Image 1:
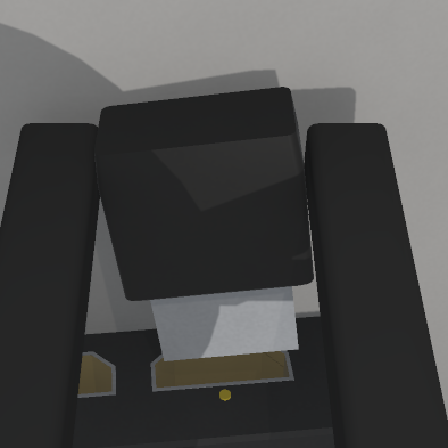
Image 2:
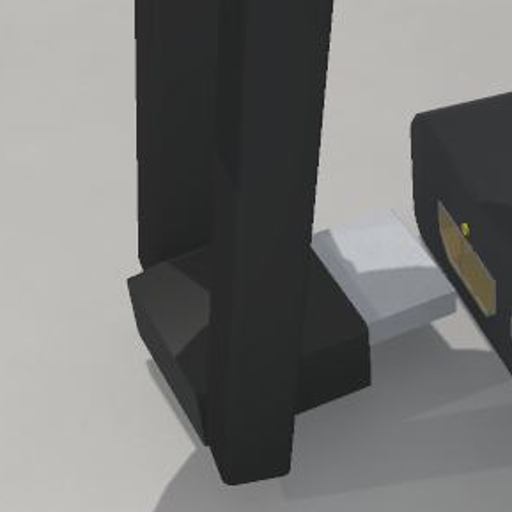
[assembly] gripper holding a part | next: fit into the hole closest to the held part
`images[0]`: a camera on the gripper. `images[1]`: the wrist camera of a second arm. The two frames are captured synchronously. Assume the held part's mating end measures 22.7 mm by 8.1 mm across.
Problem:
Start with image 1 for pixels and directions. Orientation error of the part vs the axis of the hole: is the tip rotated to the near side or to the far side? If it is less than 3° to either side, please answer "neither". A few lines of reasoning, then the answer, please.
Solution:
If it were straight, the part would be seen about 42° from end-on
It's seen about 43° from end-on
Its back end leans 43 - 42 = 1° to the far side, so its tip points to the near side
Answer: neither

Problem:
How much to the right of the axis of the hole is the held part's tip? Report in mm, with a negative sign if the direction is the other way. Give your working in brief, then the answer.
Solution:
Tip at [230, 338], hole at [220, 363]
Gap along the axis ≈ 6.9 mm
Pushed straight in, it lands at [230, 365]
Its miss has a component of 9.9 px right
Scale that way ≈ 5.69 px/mm
Offset = 9.9 / 5.69 = 1.7 mm
Answer: 1.7

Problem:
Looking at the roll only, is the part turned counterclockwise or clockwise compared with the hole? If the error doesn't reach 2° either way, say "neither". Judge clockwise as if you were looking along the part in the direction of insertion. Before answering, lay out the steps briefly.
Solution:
Across its tip, its midline runs from [165, 344] to [296, 332]
Matched to the hole, that would run from [165, 348] to [296, 327]
So it's rolled about 5° clockwise
Answer: Clockwise
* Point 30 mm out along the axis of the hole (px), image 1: [220, 234]
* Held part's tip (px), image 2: [423, 265]
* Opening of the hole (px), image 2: [466, 264]
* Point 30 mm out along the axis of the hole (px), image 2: [292, 309]
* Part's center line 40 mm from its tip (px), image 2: [195, 350]
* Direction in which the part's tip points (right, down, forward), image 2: [0.87, -0.37, 0.31]
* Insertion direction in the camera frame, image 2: [0.93, -0.28, 0.26]
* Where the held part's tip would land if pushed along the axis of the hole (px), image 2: [462, 255]

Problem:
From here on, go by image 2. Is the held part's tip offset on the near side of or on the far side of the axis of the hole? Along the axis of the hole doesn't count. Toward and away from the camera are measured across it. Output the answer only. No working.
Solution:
Far side
